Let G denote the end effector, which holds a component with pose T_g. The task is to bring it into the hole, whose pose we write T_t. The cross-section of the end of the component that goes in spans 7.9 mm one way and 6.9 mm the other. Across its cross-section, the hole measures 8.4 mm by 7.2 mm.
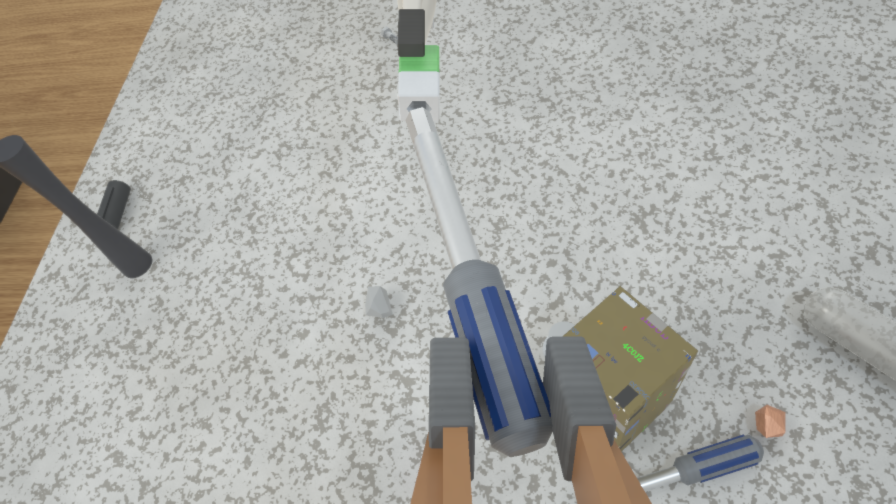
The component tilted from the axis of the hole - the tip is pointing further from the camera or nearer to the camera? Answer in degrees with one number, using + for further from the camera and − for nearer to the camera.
0
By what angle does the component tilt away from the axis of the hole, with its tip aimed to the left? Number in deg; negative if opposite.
15
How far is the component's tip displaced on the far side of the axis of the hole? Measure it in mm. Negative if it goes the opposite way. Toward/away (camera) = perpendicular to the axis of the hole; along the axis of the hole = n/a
-10
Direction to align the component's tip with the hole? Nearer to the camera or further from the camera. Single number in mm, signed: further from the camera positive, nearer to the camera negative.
10
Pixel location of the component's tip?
[417, 115]
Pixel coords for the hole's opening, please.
[419, 109]
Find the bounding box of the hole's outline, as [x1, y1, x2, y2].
[407, 101, 431, 116]
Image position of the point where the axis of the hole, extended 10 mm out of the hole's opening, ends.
[418, 132]
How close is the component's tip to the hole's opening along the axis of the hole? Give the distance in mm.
12 mm
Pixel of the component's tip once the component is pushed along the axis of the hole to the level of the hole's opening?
[418, 87]
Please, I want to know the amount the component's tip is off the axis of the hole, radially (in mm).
10 mm
